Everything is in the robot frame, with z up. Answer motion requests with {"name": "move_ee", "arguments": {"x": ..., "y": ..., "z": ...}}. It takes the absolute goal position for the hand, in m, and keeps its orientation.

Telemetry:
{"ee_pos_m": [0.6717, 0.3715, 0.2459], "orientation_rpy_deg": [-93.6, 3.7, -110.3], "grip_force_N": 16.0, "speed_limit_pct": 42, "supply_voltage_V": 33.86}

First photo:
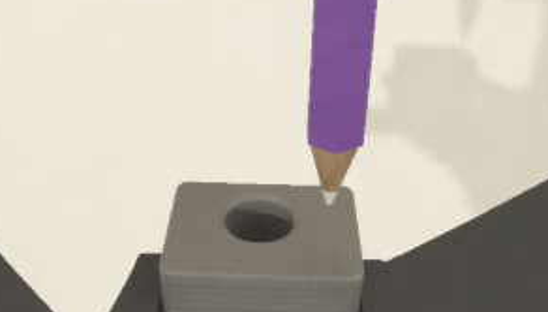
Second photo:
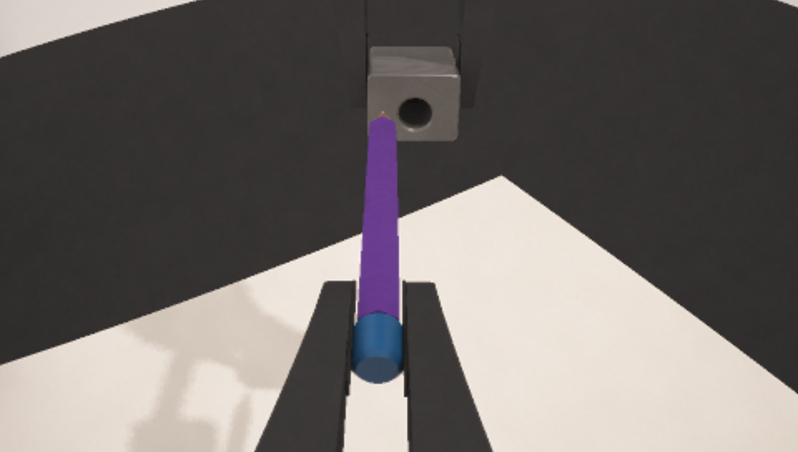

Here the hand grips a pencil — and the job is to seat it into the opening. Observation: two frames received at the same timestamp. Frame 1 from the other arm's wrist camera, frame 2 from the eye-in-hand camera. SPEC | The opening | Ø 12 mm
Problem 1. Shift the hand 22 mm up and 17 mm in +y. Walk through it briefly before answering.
Now at [0.6717, 0.3715, 0.2459]
Move by [0.0000, 0.0170, 0.0220]
x: 0.6717 + 0.0000 = 0.6717
y: 0.3715 + 0.0170 = 0.3885
z: 0.2459 + 0.0220 = 0.2679
So: {"name": "move_ee", "arguments": {"x": 0.6717, "y": 0.3885, "z": 0.2679}}
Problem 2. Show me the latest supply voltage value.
33.86 V
